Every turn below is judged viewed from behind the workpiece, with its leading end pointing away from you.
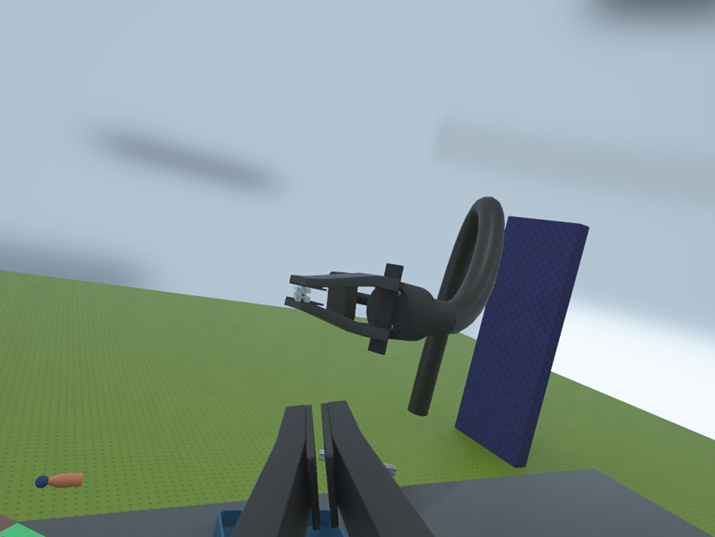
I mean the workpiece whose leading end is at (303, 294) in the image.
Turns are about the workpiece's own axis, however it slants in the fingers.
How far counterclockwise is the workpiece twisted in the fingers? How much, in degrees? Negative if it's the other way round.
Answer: -6
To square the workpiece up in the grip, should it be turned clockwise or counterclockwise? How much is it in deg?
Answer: Counterclockwise, 6 degrees
